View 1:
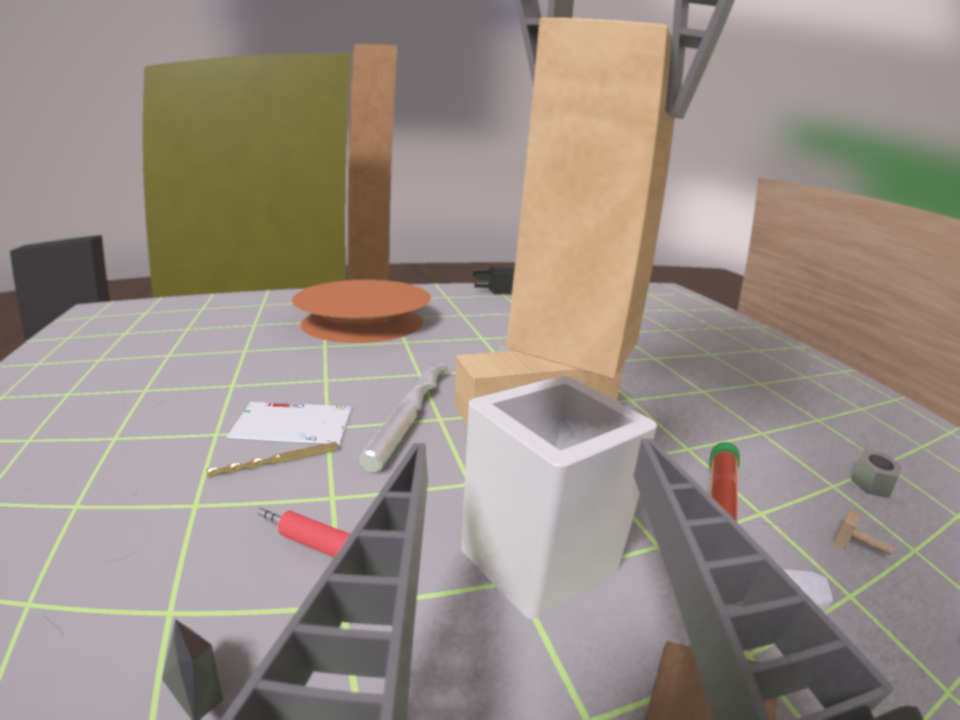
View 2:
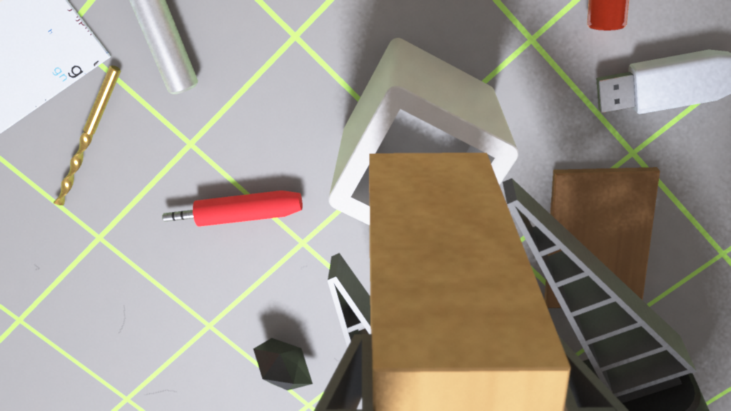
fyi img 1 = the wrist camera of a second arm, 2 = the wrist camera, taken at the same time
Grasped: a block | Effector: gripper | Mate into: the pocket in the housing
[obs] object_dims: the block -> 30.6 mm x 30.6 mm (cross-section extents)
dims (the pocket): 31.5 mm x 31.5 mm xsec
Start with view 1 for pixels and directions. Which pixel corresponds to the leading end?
(575, 346)
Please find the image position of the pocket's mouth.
(563, 412)
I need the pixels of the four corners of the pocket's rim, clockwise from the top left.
(491, 403), (565, 383), (635, 421), (560, 451)
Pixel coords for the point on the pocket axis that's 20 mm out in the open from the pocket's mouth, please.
(571, 351)
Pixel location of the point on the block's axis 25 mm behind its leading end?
(589, 261)
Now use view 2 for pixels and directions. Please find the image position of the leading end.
(426, 204)
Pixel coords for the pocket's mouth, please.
(421, 177)
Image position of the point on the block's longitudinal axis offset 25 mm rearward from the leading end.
(434, 251)
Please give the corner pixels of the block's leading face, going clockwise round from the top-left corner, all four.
(370, 154), (484, 153), (477, 252), (371, 252)
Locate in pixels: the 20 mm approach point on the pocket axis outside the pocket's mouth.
(423, 206)
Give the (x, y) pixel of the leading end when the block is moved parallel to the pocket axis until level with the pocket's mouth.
(423, 174)
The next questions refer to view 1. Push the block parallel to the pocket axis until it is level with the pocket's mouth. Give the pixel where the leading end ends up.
(566, 411)
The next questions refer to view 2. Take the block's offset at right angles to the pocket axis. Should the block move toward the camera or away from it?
away
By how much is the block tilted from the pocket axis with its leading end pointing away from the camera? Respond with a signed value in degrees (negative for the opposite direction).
-2
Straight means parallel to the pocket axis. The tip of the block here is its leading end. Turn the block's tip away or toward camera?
away
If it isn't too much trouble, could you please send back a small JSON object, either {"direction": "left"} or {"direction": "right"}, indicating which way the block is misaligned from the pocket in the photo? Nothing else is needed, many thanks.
{"direction": "right"}
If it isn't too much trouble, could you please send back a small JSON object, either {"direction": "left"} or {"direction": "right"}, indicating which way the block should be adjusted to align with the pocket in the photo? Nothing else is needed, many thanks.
{"direction": "left"}
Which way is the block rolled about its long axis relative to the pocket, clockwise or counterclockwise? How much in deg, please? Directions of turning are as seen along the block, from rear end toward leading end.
28 degrees counterclockwise
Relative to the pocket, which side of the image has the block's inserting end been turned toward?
Left
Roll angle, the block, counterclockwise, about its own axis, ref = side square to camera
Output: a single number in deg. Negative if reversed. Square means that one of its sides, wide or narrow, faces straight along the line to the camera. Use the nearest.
-10
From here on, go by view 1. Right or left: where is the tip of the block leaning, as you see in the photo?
left
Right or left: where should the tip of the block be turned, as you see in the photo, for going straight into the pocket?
right
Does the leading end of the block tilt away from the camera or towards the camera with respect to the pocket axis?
Away
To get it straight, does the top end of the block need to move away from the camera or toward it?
Away
